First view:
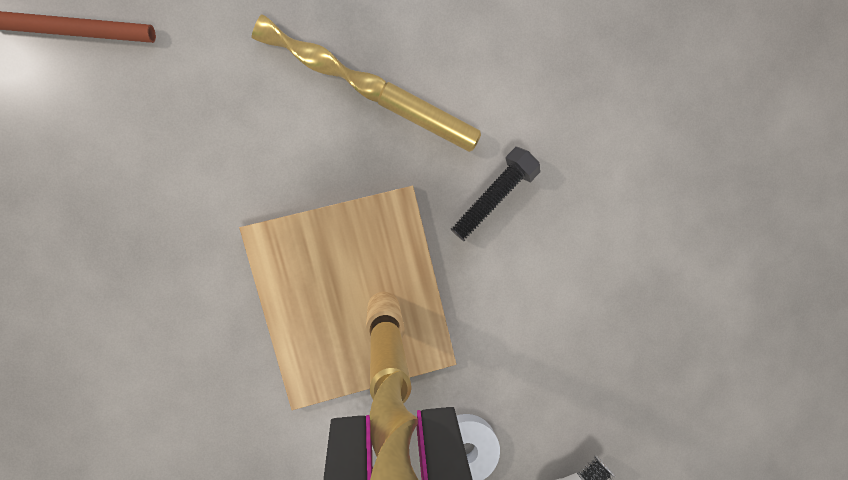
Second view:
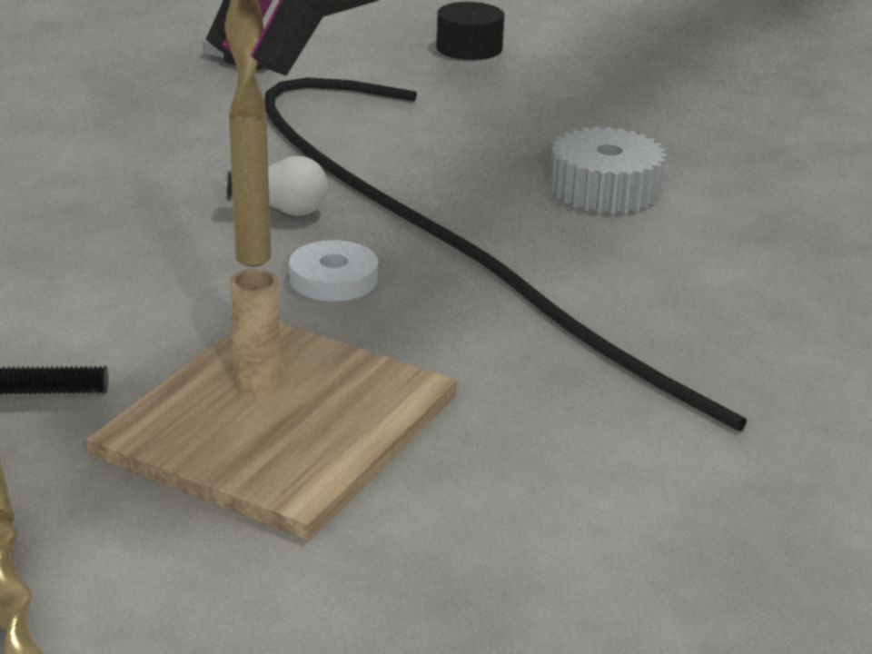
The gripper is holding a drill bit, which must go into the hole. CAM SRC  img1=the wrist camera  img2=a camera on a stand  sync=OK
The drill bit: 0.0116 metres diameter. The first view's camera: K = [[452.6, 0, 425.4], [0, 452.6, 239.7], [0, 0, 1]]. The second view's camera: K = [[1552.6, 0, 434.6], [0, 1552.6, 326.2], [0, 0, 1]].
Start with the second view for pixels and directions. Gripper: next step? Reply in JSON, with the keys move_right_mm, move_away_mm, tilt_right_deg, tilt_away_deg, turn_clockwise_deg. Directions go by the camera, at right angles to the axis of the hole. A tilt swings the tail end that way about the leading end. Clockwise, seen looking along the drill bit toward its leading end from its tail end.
{"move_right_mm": 0.1, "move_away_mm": -0.1, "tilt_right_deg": 0, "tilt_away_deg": 0, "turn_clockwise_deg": 0}
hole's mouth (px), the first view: (385, 330)
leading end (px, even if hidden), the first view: (385, 335)
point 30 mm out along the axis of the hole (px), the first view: (386, 354)
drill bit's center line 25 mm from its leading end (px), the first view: (387, 357)
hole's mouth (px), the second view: (254, 280)
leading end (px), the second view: (253, 259)
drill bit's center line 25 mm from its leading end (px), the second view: (250, 190)
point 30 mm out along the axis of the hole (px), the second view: (251, 198)
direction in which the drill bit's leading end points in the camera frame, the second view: [-0.03, 0.86, 0.51]
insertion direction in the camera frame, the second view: [-0.03, 0.86, 0.52]
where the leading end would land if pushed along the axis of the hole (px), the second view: (254, 280)
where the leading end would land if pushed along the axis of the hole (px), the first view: (385, 330)

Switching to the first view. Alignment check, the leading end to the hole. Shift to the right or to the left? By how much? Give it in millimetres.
0.1 mm left
